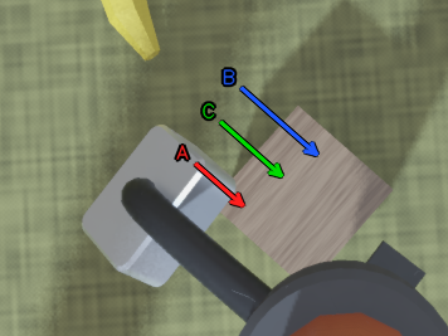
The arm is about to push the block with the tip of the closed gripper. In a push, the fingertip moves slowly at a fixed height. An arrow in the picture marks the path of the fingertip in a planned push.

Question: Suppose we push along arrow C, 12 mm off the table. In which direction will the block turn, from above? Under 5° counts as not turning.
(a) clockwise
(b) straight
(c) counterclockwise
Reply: b
